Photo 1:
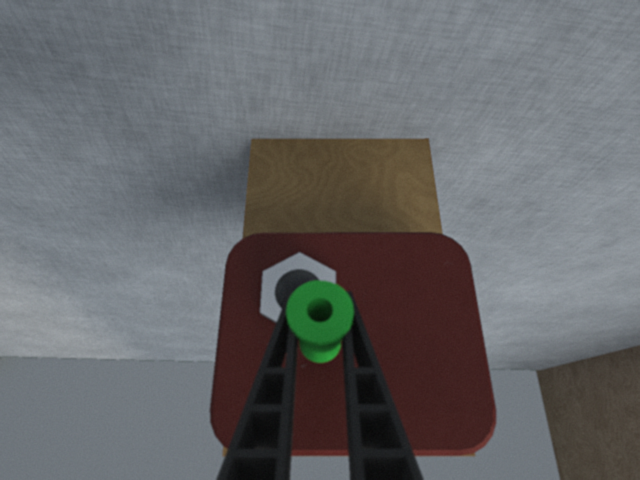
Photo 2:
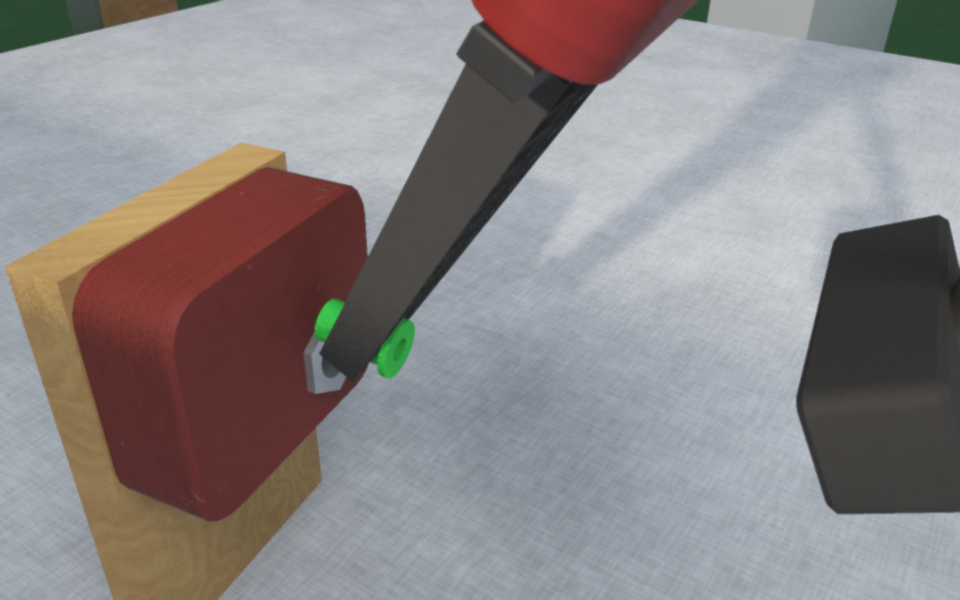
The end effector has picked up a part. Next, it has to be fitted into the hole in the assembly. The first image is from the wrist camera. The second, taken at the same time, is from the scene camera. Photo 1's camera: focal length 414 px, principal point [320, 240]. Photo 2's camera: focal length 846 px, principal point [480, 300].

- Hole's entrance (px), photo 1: [298, 291]
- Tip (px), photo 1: [319, 341]
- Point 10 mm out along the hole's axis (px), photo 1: [296, 280]
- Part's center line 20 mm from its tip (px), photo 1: [319, 313]
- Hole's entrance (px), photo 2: [336, 352]
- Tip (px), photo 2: [327, 319]
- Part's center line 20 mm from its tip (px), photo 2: [392, 346]
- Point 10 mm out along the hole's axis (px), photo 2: [366, 362]
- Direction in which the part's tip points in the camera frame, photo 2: [-0.90, -0.35, 0.28]
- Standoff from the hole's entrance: 2.9 mm
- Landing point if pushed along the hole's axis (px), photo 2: [318, 317]
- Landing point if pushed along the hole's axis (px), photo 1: [320, 343]
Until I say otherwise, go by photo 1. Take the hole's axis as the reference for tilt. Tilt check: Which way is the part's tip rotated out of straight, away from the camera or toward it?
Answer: The tip is rotated 7° toward the camera.
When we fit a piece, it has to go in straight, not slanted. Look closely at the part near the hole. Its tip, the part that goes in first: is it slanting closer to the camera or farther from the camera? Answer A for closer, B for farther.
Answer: A
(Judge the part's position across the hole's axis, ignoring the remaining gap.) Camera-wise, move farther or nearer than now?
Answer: Farther
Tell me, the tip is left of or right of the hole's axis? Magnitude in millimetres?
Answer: Right, 4.8 mm
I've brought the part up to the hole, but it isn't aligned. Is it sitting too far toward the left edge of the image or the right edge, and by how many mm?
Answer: The right edge, 4.8 mm
